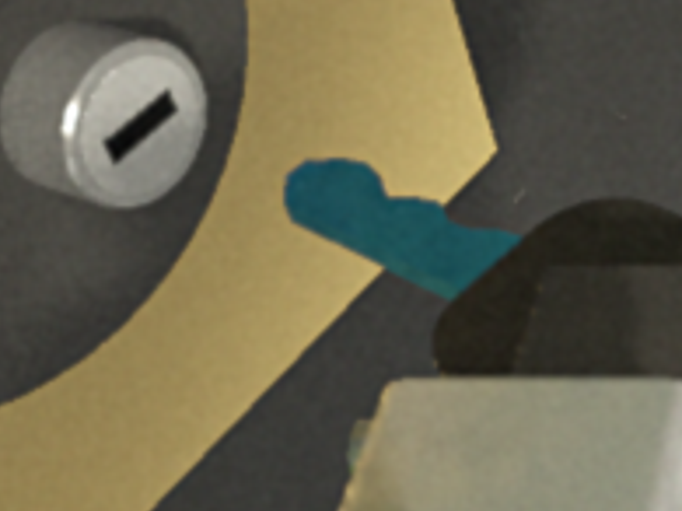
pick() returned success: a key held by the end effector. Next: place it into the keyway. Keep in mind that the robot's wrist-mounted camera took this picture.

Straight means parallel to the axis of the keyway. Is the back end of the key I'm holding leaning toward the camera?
Yes.
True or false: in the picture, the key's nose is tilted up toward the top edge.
True
